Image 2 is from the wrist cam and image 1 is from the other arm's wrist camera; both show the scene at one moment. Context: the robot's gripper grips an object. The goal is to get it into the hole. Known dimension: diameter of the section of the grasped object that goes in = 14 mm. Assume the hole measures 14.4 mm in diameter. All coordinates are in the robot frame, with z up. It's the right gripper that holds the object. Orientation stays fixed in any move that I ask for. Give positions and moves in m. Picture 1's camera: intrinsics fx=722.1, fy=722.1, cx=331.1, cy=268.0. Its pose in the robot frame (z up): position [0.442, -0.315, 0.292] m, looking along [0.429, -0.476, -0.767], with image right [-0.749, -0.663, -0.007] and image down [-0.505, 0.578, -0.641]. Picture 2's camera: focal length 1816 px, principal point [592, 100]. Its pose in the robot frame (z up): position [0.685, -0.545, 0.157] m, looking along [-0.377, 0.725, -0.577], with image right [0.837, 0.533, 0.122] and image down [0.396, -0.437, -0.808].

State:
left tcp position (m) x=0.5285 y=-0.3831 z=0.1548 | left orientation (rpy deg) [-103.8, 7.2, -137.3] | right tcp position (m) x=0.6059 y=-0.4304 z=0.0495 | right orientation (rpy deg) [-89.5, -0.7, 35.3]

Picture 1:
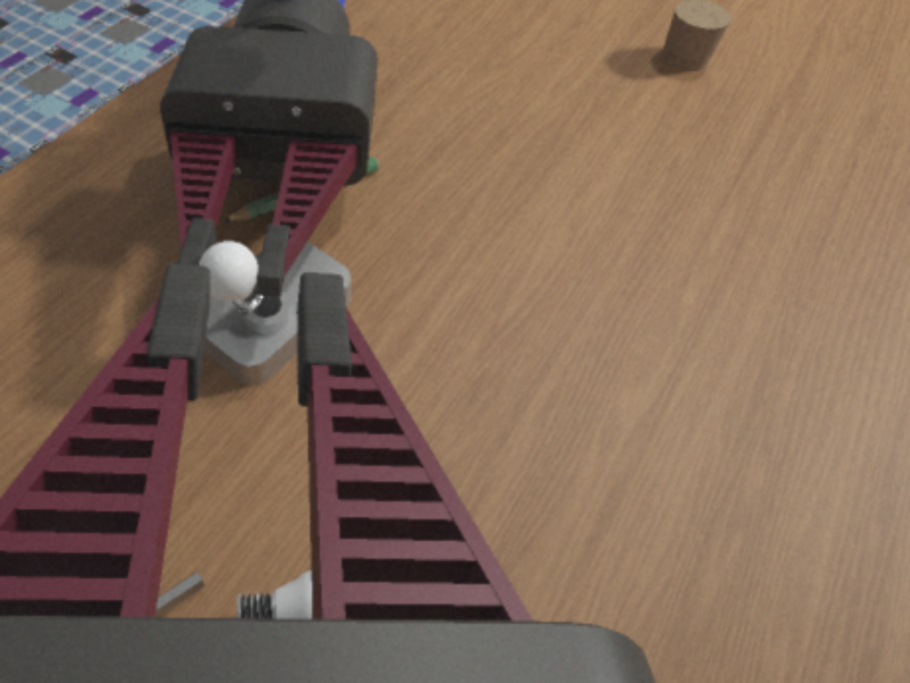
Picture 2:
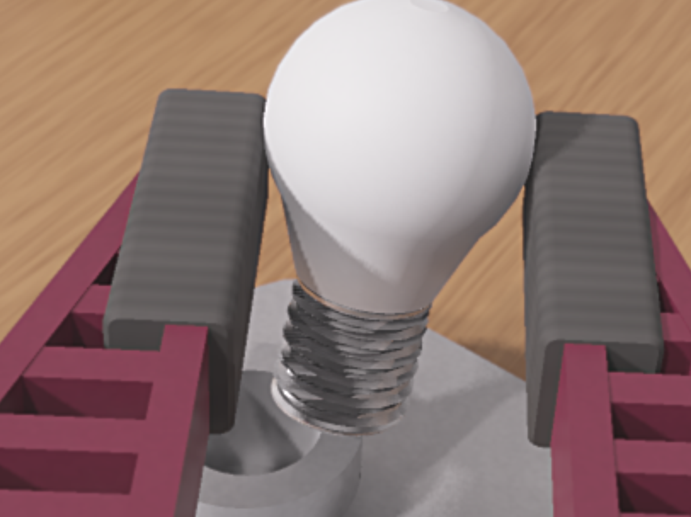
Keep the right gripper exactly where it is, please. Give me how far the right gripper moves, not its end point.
x=0.0000 y=0.0000 z=0.0000
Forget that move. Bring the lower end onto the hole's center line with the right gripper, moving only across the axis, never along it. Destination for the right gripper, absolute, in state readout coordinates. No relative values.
x=0.5988 y=-0.4353 z=0.0495
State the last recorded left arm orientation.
[-103.8, 7.2, -137.3]
